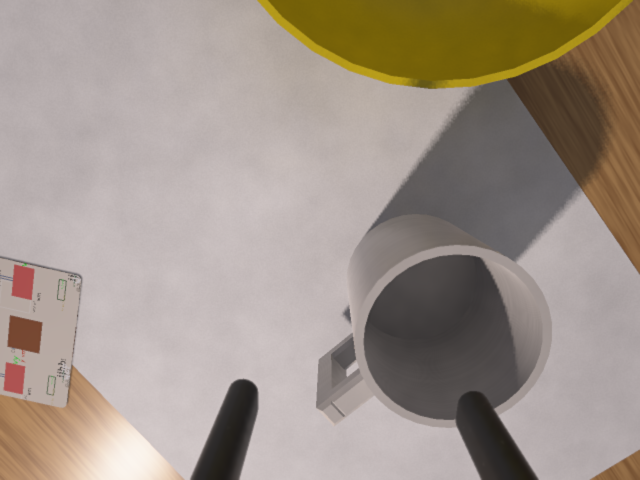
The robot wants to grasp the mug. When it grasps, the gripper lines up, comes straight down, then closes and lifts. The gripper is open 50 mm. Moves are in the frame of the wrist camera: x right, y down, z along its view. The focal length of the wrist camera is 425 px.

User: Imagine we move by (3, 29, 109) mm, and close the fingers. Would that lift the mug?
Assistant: No.

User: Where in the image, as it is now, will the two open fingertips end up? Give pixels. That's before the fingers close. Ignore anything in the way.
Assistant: (294, 375) and (392, 380)

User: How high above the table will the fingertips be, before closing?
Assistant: 31 mm

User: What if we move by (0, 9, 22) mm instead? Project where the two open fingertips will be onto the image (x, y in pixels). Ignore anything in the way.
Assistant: (269, 402) and (432, 411)

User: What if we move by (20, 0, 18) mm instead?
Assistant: (335, 376) and (503, 384)

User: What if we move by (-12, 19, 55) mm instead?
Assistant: (248, 392) and (377, 399)

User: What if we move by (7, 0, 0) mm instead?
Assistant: (285, 398) and (481, 408)

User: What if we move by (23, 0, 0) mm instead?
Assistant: (348, 398) and (544, 408)

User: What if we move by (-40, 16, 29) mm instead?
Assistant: (149, 414) and (302, 423)

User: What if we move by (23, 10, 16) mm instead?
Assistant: (346, 411) and (518, 420)
